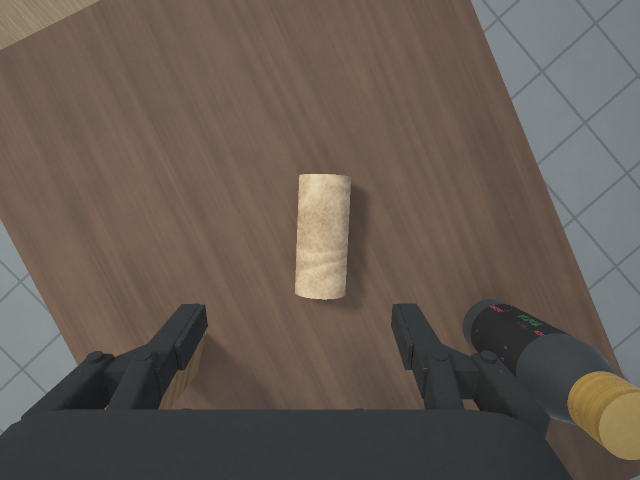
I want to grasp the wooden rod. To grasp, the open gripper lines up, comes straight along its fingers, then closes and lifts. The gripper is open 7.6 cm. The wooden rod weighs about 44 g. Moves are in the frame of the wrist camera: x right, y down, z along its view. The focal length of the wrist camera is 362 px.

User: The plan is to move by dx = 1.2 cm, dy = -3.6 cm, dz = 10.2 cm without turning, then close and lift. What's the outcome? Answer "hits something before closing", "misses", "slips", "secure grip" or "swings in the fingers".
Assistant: secure grip

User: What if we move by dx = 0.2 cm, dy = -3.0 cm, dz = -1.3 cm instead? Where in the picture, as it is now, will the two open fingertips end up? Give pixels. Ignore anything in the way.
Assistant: [202, 241] and [404, 240]

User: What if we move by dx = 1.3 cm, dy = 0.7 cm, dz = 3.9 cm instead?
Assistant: [255, 312] and [402, 311]

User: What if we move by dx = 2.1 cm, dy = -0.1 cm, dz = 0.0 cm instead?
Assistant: [257, 313] and [442, 313]

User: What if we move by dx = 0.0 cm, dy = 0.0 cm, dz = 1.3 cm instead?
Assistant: [215, 309] and [385, 308]
